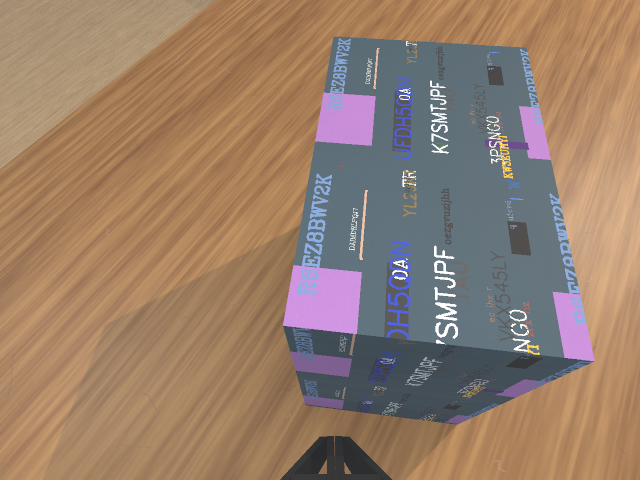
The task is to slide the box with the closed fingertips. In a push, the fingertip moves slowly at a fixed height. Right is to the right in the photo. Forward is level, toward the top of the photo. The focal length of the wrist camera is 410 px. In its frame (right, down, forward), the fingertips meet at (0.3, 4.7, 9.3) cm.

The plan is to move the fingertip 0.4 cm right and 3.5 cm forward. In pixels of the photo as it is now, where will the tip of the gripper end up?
(348, 302)

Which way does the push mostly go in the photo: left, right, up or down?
up

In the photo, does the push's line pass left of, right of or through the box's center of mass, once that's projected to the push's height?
Left of it

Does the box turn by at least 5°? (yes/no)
yes
